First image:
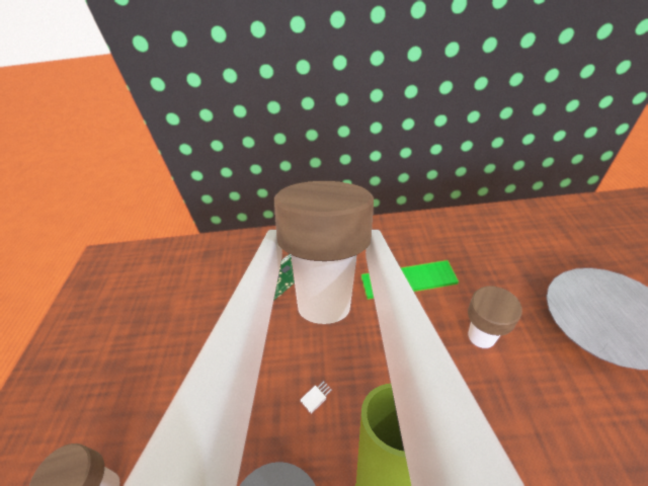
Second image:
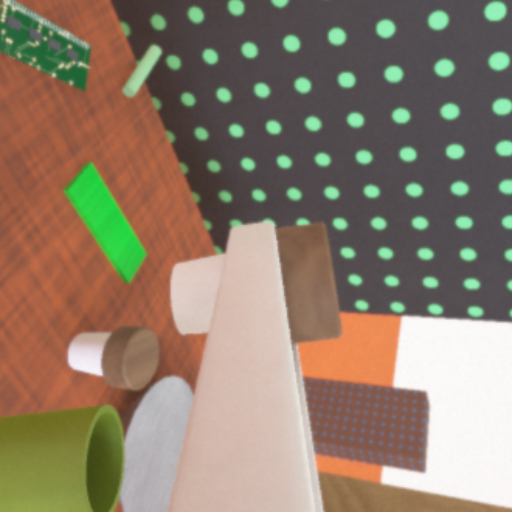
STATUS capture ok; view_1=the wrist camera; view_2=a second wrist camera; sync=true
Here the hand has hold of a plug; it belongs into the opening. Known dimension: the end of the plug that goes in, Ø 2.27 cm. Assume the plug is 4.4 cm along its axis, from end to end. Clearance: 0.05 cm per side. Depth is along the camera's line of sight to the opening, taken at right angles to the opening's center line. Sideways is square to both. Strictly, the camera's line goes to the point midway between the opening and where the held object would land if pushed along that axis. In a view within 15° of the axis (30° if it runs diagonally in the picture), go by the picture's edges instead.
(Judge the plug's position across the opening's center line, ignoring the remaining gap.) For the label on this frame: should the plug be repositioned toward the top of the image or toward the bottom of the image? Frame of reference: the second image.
Bottom
